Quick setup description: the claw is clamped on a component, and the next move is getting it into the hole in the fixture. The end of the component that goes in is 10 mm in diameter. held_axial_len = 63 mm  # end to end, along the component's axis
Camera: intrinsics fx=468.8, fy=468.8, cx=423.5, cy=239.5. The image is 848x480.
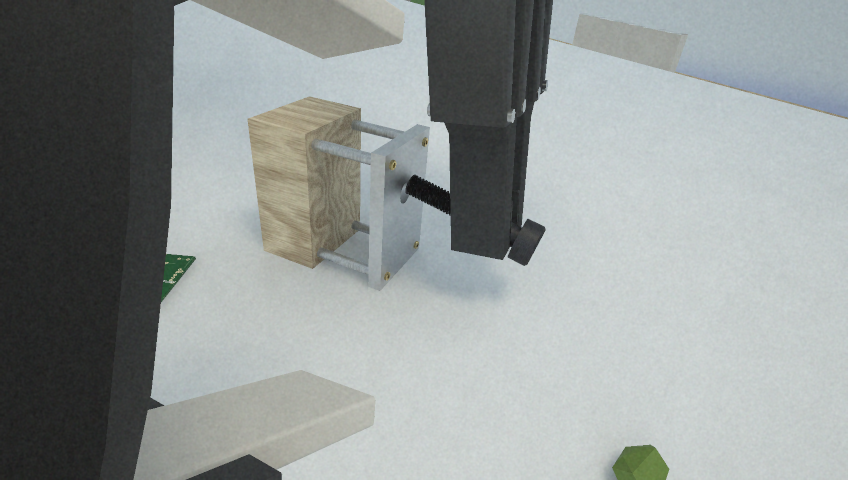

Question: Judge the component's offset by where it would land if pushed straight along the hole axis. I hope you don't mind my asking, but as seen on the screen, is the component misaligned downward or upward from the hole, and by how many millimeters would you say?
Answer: Upward, 4.6 mm
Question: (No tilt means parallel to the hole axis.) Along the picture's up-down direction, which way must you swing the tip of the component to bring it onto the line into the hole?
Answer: Downward
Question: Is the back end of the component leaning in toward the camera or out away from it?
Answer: away
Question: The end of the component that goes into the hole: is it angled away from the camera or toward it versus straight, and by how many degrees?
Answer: Toward the camera, 5°
